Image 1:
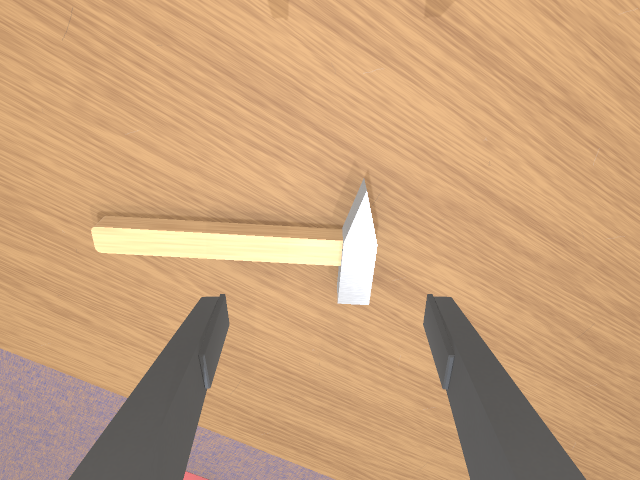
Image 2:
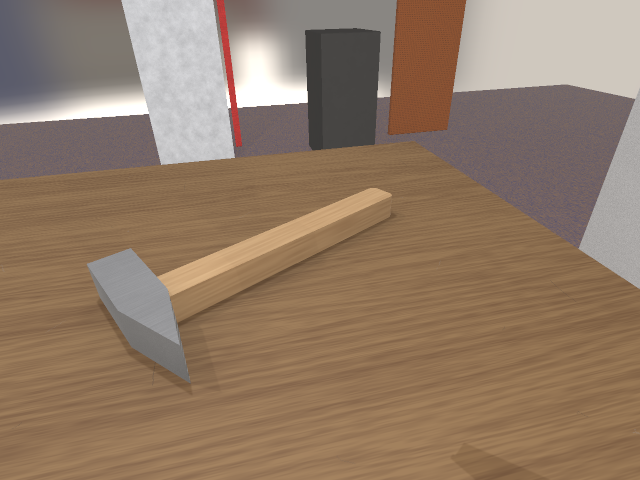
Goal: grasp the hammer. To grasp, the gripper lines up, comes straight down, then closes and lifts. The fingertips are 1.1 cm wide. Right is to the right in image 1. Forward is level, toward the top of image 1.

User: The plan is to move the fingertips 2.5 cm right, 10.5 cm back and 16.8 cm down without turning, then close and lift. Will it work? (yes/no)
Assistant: yes

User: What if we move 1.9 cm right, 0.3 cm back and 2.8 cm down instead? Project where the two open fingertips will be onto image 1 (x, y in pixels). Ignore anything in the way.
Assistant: (299, 266) and (462, 266)

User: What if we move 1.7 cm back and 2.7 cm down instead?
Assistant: (248, 301) and (404, 301)

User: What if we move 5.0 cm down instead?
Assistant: (253, 229) and (398, 228)

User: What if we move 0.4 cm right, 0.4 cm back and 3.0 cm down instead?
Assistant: (256, 265) and (416, 264)

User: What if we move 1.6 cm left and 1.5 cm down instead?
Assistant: (186, 278) and (362, 278)

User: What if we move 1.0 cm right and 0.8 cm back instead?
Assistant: (264, 330) and (455, 330)

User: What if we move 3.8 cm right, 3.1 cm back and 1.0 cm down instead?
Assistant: (355, 364) and (521, 364)

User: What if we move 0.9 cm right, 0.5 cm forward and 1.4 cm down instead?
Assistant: (263, 266) and (446, 266)
